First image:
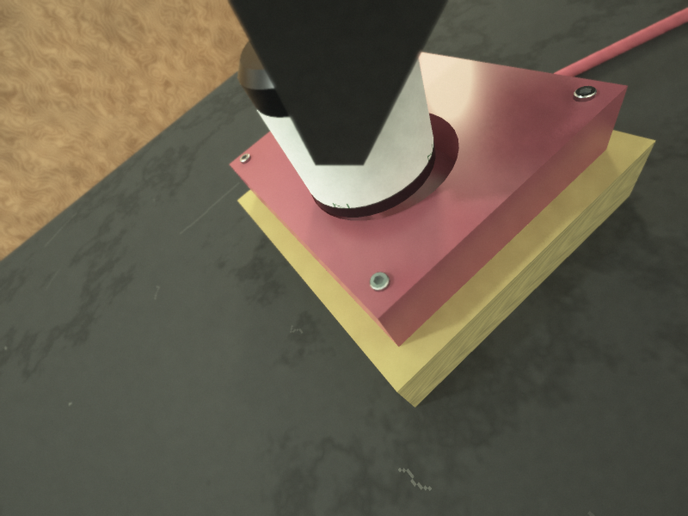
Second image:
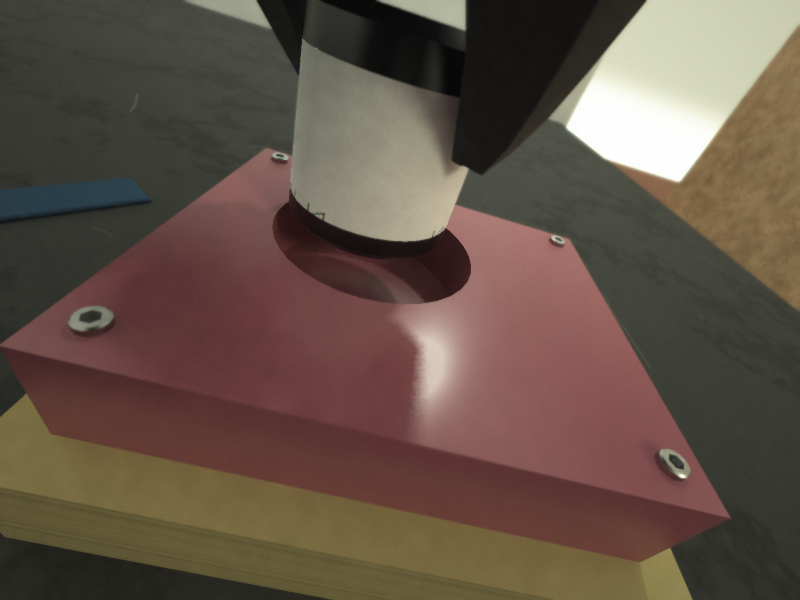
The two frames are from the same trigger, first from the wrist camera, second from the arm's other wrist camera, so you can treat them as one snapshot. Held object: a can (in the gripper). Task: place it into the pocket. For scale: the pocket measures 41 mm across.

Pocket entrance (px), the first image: (378, 160)
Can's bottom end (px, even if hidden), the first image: (372, 173)
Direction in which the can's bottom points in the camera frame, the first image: [0.37, 0.53, 0.77]
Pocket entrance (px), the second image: (377, 237)
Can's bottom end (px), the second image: (366, 220)
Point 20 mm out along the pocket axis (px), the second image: (403, 139)
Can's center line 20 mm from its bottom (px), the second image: (389, 123)
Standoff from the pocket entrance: 1 mm
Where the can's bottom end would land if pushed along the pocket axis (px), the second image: (366, 224)
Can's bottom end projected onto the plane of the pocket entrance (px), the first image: (373, 175)
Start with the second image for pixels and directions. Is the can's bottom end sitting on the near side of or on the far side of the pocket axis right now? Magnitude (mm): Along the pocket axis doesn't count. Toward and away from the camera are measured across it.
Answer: Far side, 5 mm
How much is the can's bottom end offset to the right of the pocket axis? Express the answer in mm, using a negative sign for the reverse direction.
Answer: -3
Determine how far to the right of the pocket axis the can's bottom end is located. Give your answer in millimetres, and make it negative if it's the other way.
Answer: -3
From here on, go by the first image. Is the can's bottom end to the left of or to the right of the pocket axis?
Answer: Left
